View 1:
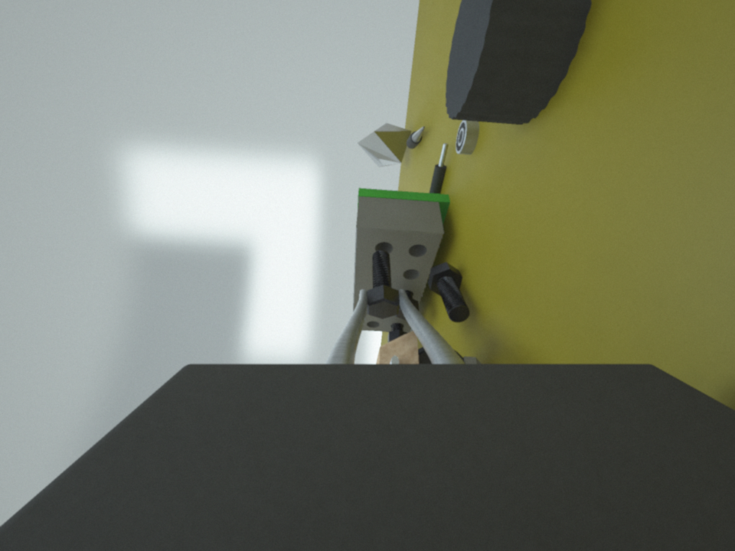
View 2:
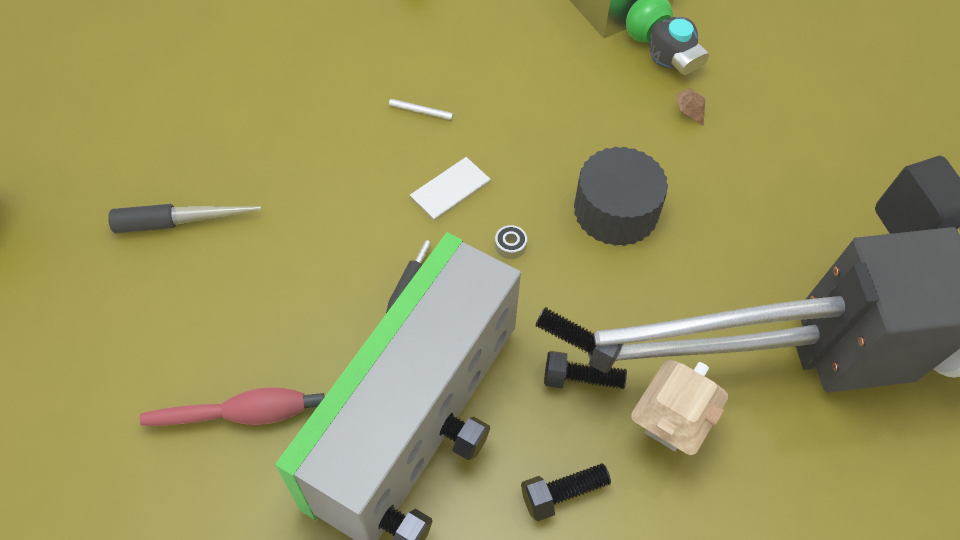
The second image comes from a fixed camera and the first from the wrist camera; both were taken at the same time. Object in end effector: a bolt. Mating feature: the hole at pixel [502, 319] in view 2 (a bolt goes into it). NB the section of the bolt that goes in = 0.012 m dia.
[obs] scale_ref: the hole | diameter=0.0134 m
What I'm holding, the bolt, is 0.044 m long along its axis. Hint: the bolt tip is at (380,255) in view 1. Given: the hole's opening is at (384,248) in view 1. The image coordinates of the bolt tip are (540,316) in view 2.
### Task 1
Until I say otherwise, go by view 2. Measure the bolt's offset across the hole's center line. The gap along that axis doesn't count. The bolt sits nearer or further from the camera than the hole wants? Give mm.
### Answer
Further, 1.9 mm.
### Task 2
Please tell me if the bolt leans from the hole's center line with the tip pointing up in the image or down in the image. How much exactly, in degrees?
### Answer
up, 0.6°
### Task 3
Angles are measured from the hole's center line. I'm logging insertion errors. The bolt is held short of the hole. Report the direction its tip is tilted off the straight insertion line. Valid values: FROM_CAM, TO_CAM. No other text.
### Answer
TO_CAM
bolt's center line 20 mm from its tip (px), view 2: (574,334)
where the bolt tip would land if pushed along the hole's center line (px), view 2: (511,301)
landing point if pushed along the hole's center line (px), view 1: (381,238)
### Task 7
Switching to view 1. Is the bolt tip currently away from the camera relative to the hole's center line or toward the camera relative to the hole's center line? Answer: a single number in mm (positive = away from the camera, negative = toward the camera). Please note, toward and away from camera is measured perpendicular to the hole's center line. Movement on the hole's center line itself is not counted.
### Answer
-10.3
